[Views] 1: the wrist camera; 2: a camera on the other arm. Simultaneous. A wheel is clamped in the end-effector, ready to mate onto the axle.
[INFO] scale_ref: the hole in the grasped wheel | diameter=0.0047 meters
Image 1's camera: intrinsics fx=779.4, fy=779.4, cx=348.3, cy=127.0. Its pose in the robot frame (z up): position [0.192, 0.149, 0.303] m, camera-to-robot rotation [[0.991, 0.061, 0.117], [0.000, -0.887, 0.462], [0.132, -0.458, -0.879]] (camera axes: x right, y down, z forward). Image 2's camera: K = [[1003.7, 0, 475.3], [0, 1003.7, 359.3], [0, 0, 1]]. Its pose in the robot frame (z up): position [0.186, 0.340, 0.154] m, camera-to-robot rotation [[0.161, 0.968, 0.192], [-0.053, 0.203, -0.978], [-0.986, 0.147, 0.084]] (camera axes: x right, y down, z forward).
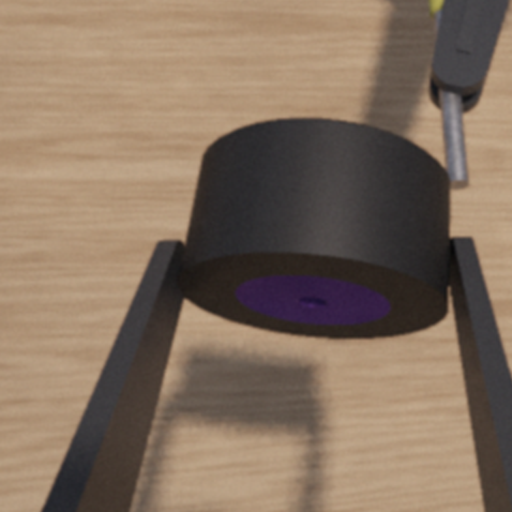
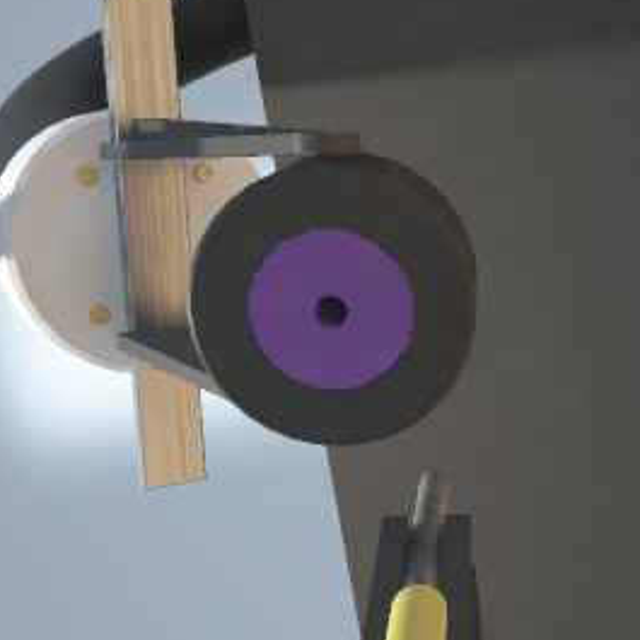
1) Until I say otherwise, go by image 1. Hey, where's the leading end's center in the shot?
[326, 178]
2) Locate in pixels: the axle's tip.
[458, 185]
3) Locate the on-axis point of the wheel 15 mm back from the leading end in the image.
[316, 265]
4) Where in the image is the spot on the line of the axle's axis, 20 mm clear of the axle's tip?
[467, 289]
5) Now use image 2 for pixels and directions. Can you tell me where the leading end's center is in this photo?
[331, 311]
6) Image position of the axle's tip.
[435, 484]
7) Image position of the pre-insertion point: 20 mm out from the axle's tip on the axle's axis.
[440, 444]
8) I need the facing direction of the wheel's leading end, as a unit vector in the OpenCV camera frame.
[-0.01, 0.28, -0.96]
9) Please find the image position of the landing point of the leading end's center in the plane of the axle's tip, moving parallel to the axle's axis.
[325, 317]
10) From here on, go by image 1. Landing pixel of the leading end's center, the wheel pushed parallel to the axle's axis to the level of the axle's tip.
[326, 149]
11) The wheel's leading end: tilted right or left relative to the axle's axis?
right
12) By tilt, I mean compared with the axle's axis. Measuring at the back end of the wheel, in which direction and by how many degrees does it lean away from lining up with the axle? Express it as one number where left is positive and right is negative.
+5°
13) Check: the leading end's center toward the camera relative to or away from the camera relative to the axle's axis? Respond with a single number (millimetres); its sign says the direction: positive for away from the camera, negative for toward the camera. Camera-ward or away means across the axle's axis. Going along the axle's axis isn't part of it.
-15.7
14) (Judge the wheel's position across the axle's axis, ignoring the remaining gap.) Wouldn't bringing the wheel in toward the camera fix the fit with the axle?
No
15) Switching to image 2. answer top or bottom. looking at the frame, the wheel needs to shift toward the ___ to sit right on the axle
bottom
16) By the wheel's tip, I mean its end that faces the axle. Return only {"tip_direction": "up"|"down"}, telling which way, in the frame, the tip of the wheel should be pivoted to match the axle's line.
{"tip_direction": "up"}
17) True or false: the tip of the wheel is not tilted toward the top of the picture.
True
